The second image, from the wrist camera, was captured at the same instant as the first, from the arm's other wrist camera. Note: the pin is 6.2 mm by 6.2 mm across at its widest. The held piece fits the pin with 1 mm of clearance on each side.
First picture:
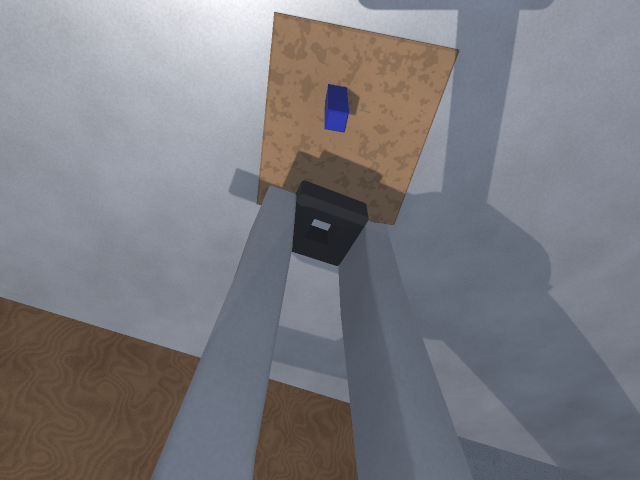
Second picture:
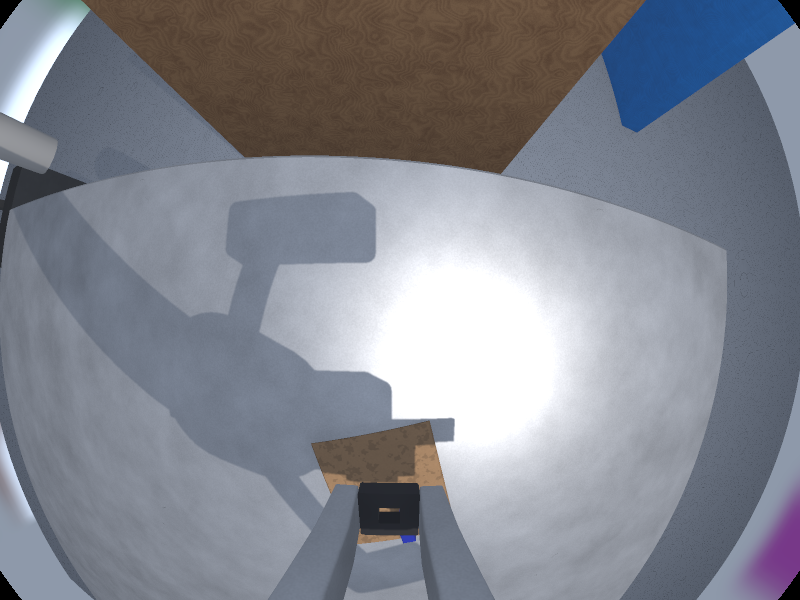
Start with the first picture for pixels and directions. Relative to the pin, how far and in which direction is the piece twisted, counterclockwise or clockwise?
It's twisted 14° clockwise.
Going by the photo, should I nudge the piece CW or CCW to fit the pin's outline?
Nudge it 14° CCW.
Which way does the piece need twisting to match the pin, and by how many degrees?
Counterclockwise, 14°
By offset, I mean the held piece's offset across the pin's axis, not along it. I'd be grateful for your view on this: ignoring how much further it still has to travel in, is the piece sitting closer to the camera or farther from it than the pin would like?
farther
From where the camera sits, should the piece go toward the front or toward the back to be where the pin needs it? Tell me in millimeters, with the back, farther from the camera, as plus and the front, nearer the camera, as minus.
-29.6 mm
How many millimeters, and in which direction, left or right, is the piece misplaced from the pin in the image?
4.6 mm, left
